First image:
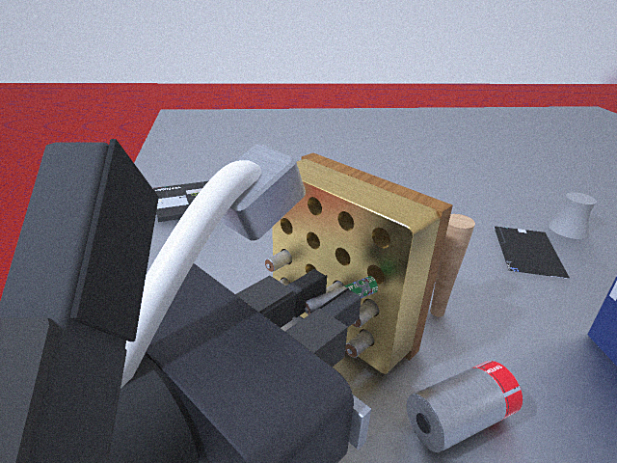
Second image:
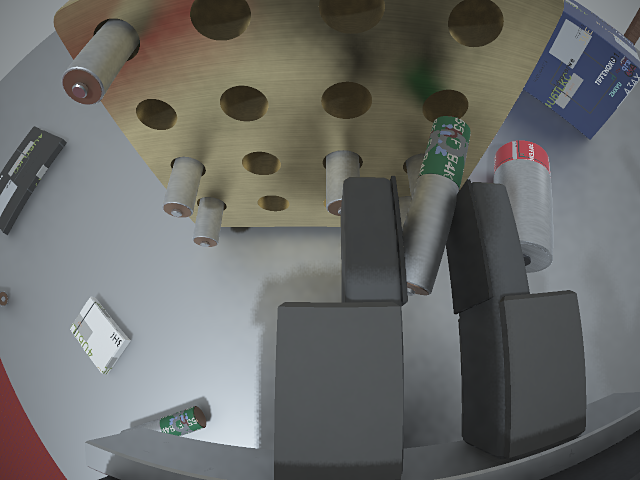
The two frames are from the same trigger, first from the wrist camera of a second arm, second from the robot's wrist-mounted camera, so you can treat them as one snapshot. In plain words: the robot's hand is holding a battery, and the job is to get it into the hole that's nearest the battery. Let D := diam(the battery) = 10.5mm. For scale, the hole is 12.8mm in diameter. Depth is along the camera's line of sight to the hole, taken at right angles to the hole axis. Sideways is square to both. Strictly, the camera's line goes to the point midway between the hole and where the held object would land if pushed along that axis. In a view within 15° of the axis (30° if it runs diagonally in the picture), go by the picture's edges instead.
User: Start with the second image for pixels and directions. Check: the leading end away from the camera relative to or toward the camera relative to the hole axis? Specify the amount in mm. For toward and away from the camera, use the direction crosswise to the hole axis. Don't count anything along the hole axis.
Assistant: away, 4 mm
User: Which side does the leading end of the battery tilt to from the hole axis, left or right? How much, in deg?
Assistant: right, 23°
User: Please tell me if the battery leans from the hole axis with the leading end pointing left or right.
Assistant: right
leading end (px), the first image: (373, 283)
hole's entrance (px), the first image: (375, 274)
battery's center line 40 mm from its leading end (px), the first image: (314, 307)
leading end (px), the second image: (451, 128)
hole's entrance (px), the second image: (445, 107)
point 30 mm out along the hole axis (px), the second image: (474, 207)
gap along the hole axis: 4 mm
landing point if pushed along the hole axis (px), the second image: (448, 118)
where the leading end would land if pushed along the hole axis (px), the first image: (377, 280)
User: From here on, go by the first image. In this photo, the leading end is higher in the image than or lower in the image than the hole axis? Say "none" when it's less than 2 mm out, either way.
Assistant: lower
